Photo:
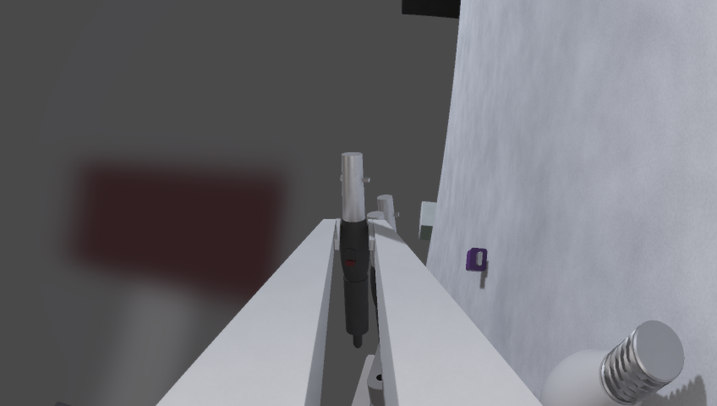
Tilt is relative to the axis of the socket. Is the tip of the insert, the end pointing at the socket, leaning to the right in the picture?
No

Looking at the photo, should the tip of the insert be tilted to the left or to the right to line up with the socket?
To the right.

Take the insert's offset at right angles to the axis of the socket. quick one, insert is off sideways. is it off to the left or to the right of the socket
to the left
